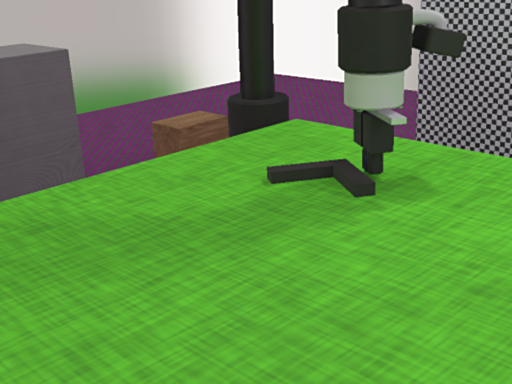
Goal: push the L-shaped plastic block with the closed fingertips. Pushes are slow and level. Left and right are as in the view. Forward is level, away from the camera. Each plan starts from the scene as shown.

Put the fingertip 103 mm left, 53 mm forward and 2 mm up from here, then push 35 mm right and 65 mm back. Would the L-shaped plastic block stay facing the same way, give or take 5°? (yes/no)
no

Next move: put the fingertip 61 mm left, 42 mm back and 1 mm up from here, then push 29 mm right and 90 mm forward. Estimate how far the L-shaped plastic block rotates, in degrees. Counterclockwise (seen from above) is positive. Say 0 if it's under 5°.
-30

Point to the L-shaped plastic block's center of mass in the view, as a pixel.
(327, 174)
